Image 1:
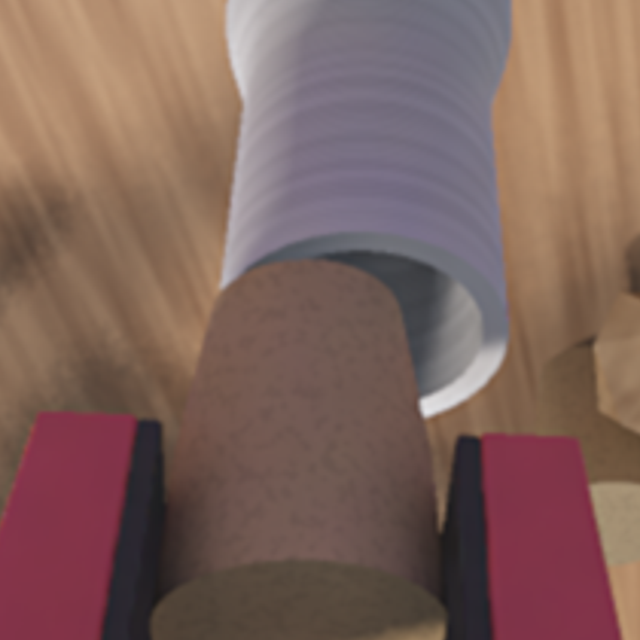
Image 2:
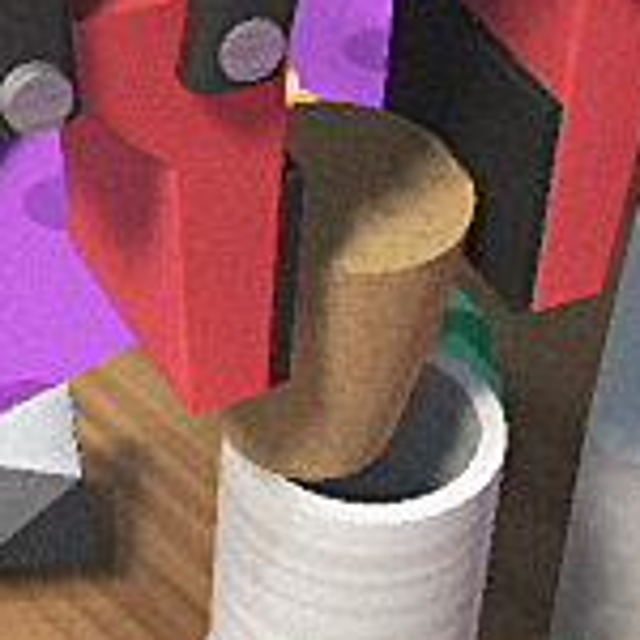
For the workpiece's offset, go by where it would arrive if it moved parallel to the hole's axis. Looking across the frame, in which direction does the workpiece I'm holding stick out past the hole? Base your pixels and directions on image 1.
To the left.
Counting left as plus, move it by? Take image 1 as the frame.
-4.7 mm
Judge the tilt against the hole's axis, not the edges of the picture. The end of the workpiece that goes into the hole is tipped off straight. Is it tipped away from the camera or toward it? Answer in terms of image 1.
toward
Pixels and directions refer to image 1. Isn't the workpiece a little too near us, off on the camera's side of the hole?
Yes
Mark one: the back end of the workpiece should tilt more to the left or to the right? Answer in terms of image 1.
left
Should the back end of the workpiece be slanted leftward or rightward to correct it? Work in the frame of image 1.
It should be slanted leftward.
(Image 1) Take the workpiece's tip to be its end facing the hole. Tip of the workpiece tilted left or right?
Left
